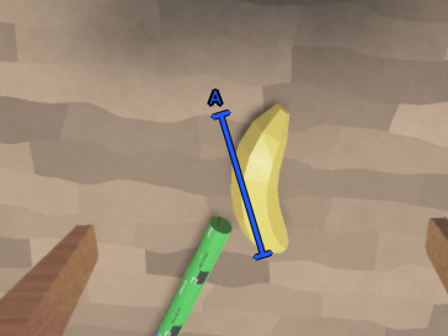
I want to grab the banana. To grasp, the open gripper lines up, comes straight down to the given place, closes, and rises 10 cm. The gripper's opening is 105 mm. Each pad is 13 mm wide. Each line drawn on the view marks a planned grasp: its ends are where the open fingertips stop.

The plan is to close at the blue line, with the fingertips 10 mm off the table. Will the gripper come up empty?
Yes.
